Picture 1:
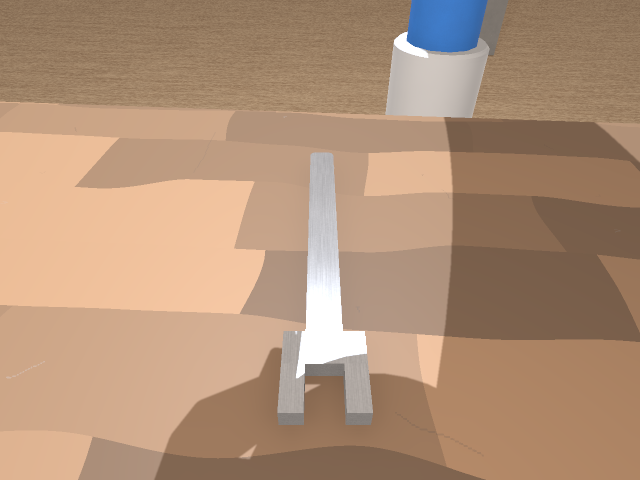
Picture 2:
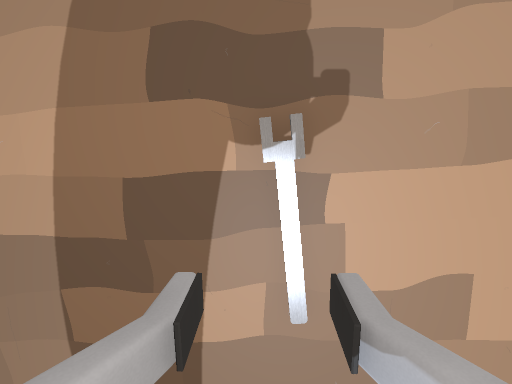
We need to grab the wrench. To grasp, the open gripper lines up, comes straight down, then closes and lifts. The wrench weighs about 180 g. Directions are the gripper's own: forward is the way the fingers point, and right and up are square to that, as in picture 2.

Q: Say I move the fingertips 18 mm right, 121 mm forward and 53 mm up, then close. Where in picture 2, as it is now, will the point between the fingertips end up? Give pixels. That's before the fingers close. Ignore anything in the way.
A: [289, 139]

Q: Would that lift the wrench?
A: Yes
